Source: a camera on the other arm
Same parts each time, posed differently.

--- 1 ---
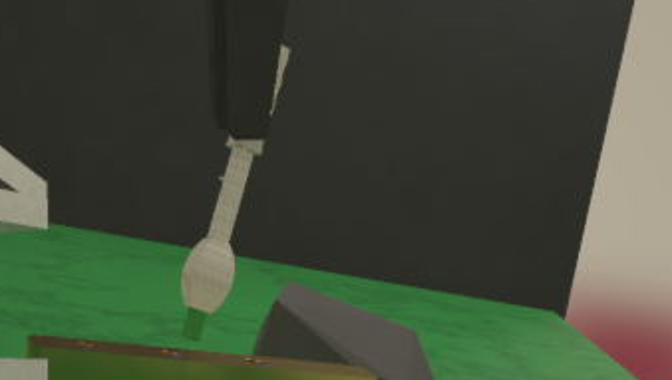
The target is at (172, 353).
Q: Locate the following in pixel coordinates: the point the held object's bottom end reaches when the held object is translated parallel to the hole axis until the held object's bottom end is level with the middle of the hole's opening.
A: (188, 351)

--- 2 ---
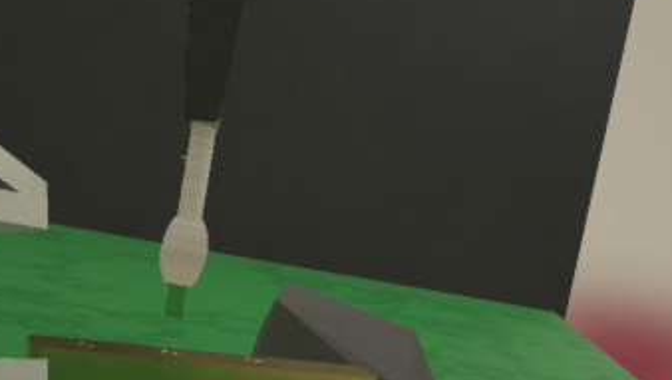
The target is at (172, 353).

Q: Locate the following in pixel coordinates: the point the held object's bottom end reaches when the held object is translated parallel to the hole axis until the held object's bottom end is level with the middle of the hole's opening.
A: (168, 350)

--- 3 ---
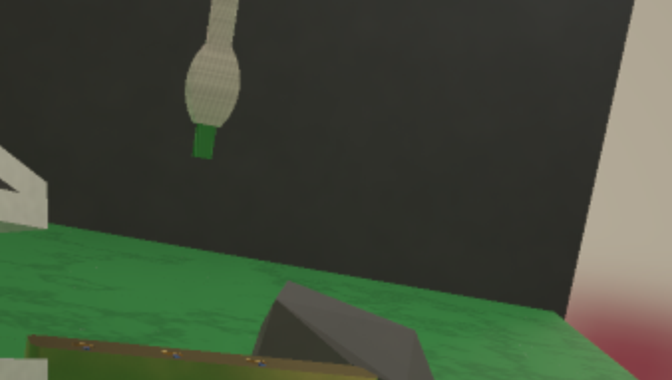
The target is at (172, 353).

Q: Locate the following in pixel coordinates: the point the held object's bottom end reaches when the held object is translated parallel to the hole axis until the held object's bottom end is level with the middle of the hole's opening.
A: (172, 353)

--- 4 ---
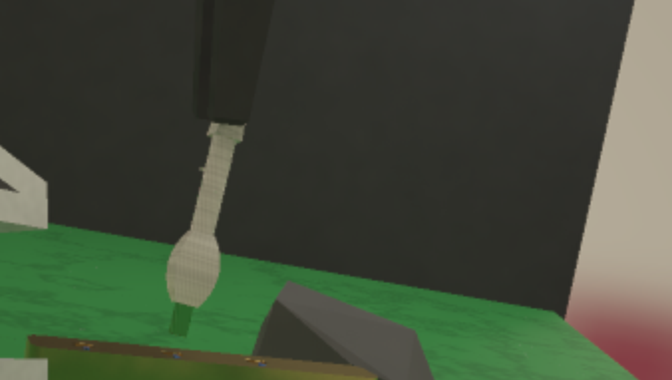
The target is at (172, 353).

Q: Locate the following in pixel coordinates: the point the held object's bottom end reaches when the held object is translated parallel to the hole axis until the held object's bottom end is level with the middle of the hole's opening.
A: (174, 352)

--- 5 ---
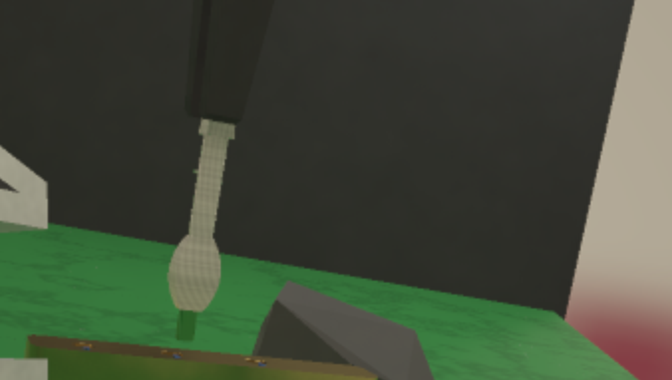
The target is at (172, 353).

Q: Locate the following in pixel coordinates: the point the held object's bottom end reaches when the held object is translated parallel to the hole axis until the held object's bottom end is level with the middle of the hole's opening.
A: (182, 352)

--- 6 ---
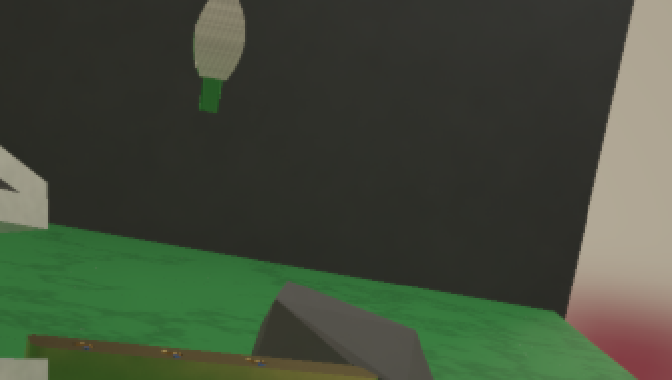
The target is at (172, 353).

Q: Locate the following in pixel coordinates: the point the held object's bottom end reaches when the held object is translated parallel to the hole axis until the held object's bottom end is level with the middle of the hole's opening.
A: (171, 353)

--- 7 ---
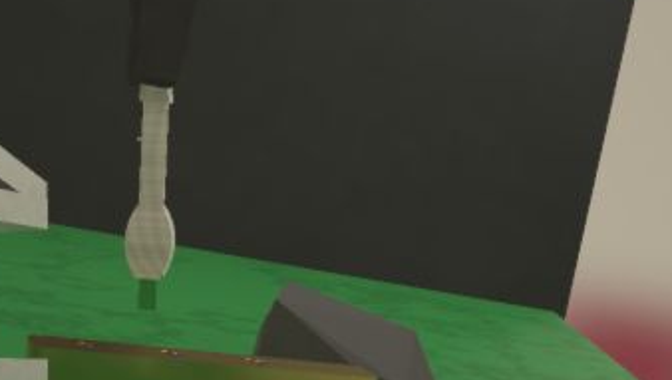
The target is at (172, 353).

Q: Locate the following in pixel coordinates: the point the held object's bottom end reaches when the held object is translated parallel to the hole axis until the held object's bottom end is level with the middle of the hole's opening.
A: (142, 345)

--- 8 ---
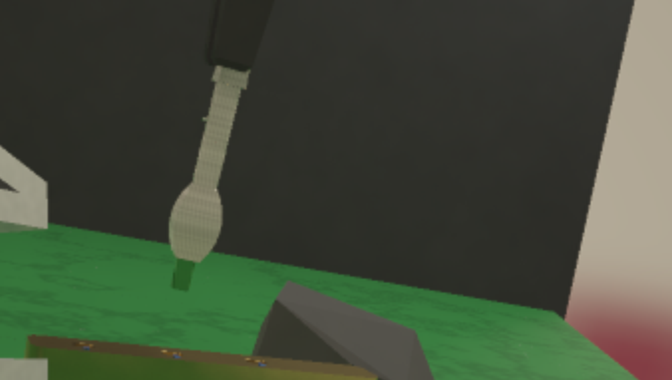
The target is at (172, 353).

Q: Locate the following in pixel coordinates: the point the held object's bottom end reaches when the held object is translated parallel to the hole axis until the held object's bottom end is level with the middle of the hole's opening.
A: (170, 350)
